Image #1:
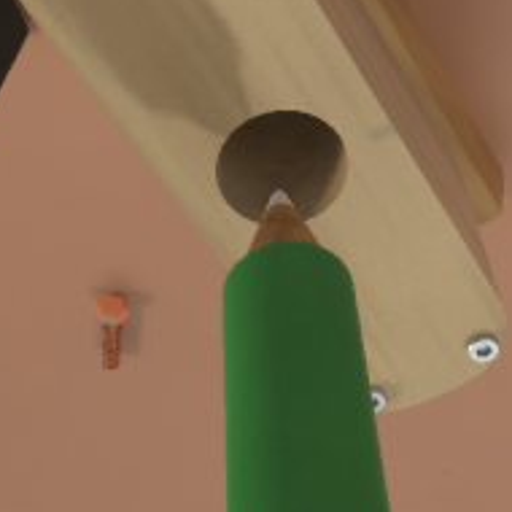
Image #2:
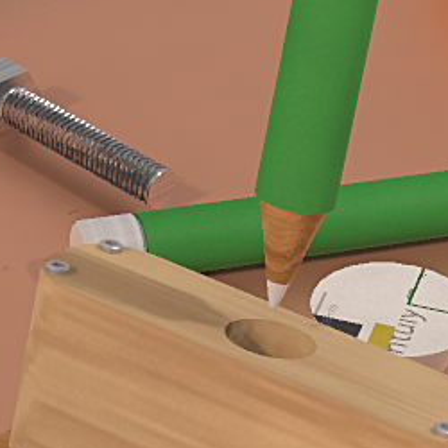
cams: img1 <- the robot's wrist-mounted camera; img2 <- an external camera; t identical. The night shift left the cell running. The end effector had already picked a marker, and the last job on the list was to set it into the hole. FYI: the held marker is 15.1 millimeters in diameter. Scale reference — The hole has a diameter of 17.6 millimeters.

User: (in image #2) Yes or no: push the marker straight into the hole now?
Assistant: Yes. It's lined up and straight, so push it straight in.
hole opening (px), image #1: [281, 170]
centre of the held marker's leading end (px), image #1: [278, 195]
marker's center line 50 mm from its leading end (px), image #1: [303, 468]
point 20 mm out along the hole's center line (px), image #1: [290, 257]
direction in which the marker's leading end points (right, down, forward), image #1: [0.04, -0.67, 0.74]
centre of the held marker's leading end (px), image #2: [273, 306]
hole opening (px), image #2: [270, 338]
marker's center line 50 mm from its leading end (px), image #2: [324, 52]
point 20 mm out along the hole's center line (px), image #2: [291, 240]
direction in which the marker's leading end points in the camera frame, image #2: [-0.19, 0.92, 0.35]
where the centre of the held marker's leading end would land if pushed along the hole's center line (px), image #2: [266, 338]
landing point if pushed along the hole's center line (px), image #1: [276, 168]
